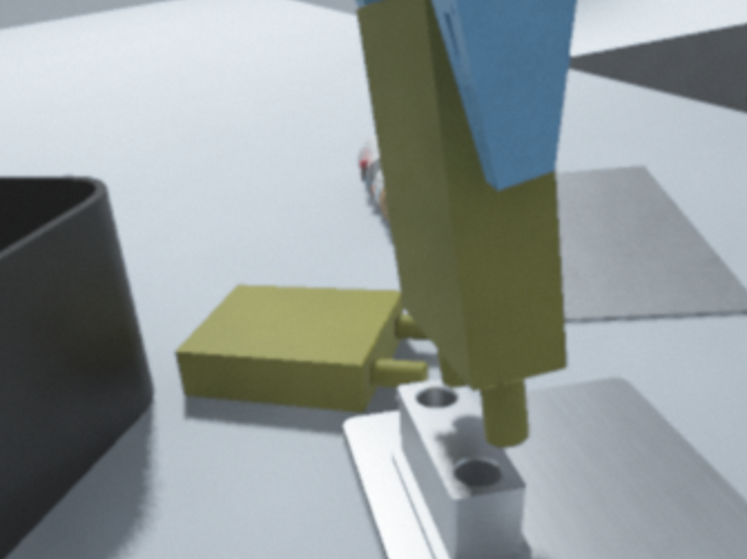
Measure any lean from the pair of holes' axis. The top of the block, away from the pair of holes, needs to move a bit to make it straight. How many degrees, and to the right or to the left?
8° to the right

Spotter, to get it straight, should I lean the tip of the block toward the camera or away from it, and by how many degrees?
Away from the camera, 6°

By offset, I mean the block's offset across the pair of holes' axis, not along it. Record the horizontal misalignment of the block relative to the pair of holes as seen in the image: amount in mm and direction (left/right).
4.5 mm right

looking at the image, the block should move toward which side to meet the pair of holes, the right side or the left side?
the left side

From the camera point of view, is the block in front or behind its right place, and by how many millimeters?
In front, 4.2 mm
